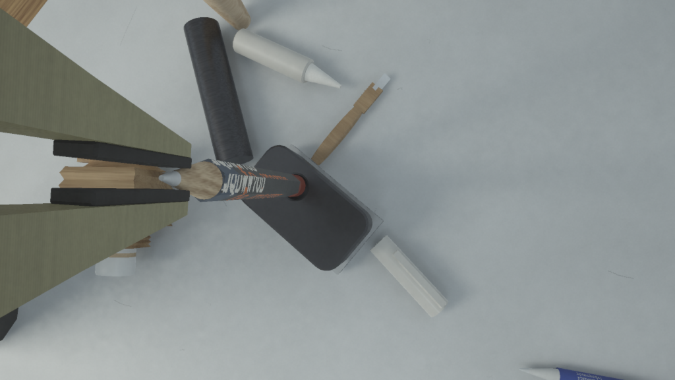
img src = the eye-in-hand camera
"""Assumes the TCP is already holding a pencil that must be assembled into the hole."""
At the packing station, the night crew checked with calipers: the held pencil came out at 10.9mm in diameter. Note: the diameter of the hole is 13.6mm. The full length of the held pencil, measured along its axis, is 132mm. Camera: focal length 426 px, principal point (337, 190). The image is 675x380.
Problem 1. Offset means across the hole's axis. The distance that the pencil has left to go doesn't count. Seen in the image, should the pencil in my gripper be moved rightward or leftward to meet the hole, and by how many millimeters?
Leftward, 2 mm
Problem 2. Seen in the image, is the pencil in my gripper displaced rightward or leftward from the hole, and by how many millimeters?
Rightward, 2 mm
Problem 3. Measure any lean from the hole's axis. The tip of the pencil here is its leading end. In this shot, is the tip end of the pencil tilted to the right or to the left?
It's tilted to the left.
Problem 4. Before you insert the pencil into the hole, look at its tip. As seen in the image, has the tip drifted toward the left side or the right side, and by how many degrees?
The left side, 3 degrees
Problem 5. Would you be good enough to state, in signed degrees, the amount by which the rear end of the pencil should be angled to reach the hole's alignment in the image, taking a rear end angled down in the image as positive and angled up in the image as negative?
-4°
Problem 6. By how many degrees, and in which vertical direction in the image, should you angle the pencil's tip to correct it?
4° down
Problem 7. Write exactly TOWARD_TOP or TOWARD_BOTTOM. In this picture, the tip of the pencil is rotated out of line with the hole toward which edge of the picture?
TOWARD_TOP
